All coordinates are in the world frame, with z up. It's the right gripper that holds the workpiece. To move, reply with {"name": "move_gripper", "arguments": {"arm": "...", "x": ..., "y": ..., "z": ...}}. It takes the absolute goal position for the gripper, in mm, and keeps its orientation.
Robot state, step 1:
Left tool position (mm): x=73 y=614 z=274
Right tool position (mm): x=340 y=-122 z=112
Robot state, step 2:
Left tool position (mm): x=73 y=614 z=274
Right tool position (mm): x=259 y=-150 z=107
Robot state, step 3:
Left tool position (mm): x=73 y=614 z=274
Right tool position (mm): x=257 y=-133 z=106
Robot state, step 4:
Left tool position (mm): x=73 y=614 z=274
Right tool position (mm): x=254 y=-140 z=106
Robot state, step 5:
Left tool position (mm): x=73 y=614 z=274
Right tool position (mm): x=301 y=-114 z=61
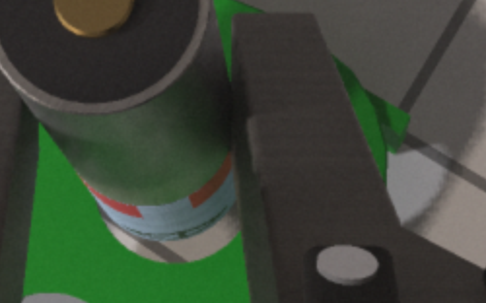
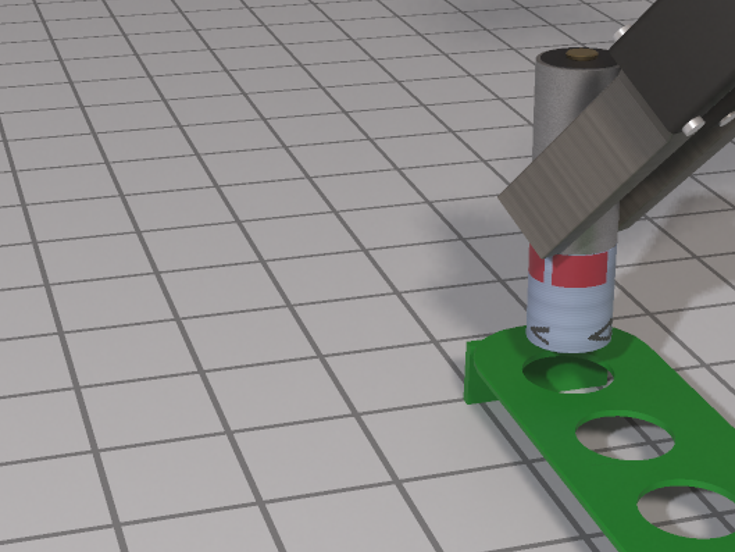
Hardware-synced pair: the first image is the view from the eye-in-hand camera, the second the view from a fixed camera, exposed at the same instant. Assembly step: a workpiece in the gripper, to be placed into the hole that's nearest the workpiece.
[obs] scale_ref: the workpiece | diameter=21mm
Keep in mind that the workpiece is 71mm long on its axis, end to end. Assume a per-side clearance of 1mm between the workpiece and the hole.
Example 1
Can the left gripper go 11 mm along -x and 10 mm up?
{"name": "move_gripper", "arguments": {"arm": "left", "x": 62, "y": 614, "z": 284}}
